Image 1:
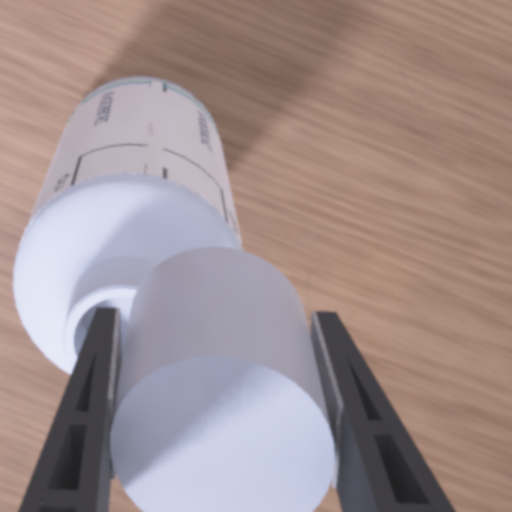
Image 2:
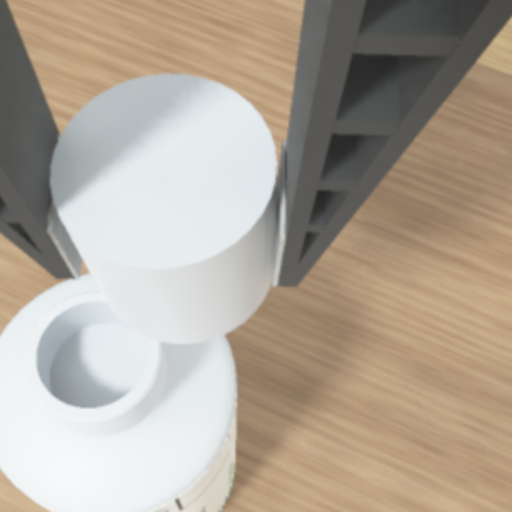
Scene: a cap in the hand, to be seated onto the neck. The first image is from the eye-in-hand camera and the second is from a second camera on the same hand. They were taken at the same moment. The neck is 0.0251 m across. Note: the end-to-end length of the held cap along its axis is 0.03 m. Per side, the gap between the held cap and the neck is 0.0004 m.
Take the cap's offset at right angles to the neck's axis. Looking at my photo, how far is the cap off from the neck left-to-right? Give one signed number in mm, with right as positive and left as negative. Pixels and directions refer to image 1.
+17.1 mm
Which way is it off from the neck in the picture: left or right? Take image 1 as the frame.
Right
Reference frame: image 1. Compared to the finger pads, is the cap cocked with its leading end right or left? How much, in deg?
right, 2.9°
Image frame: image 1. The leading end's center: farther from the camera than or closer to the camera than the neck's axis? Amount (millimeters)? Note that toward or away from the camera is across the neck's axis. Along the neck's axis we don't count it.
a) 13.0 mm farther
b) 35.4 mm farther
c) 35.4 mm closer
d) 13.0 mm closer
d
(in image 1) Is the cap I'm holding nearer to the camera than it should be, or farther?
It's nearer than it should be.
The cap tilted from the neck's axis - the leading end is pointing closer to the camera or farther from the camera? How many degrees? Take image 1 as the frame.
closer, 1.1°
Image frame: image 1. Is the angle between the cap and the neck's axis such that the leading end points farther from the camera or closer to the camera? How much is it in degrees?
closer, 1.1°
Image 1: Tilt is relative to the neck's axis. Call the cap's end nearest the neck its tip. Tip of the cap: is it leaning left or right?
Right.
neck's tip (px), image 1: [124, 343]
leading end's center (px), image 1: [216, 324]
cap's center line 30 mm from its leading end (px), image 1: [220, 451]
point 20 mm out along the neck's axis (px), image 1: [119, 412]
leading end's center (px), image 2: [186, 260]
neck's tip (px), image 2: [92, 353]
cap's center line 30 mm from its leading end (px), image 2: [163, 166]
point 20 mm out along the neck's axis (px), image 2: [70, 312]
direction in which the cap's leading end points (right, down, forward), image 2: [0.04, 0.39, 0.92]
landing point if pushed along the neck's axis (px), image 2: [190, 290]
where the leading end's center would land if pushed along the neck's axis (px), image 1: [212, 285]
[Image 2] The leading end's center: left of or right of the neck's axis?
right
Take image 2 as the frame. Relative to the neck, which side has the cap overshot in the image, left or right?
Right
